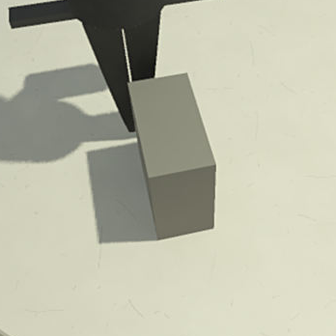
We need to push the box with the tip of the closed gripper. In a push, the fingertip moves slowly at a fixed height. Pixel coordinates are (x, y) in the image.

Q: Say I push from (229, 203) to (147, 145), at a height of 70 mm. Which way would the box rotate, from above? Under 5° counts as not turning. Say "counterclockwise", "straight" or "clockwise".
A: clockwise
